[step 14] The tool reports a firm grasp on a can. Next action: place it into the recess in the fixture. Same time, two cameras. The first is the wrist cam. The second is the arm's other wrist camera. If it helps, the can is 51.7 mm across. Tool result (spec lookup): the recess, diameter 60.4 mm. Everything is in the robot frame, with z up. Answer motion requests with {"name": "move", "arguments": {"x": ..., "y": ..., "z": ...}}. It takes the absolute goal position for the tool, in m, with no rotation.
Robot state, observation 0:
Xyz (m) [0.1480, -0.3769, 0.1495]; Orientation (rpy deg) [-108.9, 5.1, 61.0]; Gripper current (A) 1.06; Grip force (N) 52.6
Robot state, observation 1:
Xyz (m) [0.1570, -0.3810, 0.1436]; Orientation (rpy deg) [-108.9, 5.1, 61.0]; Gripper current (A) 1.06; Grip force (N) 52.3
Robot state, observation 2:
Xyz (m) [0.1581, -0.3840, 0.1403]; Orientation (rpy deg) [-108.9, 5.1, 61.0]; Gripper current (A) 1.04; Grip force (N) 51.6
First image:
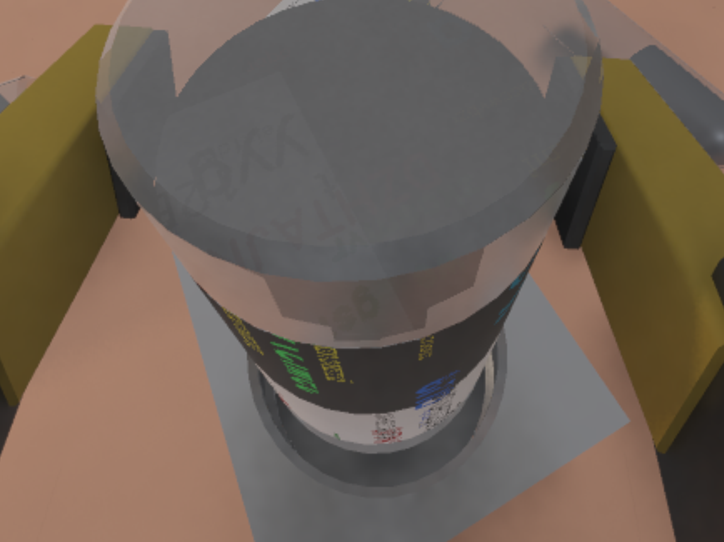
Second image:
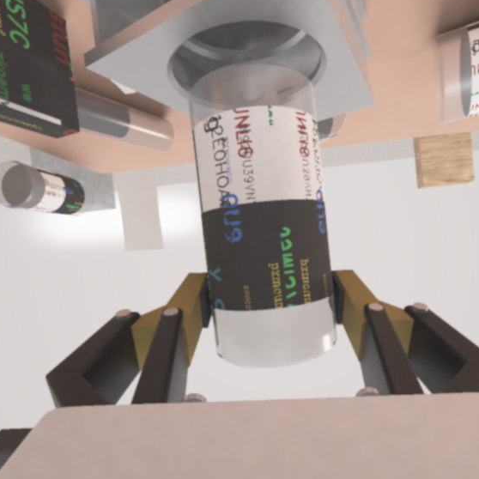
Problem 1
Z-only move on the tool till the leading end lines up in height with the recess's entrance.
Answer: {"name": "move", "arguments": {"x": 0.1581, "y": -0.3840, "z": 0.1330}}
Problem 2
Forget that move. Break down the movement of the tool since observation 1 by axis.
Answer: [0.0011, -0.0030, -0.0033]
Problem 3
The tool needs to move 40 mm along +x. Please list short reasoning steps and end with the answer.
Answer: Now at [0.1581, -0.3840, 0.1403]
Move by [0.0400, 0.0000, 0.0000]
x: 0.1581 + 0.0400 = 0.1981
y: -0.3840 + 0.0000 = -0.3840
z: 0.1403 + 0.0000 = 0.1403
Answer: {"name": "move", "arguments": {"x": 0.1981, "y": -0.3840, "z": 0.1403}}
